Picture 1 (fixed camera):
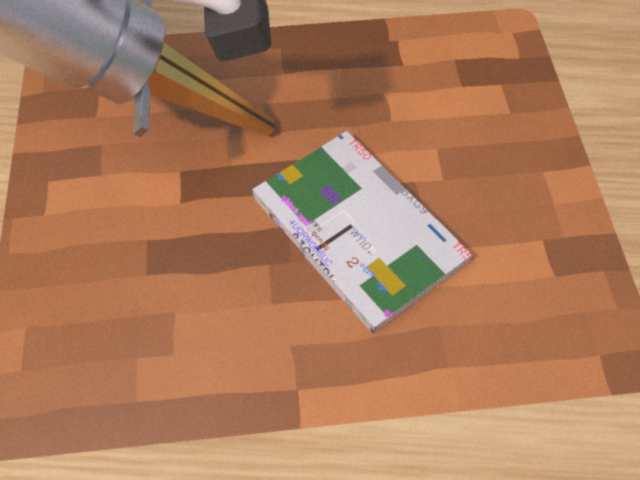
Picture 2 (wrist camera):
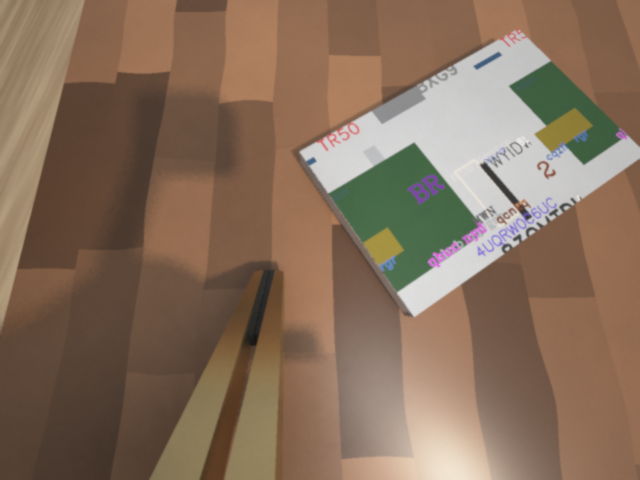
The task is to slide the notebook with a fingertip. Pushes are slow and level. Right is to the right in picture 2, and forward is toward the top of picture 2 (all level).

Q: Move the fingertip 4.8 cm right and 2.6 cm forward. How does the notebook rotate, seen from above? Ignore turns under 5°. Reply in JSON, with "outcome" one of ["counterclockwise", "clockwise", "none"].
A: {"outcome": "none"}
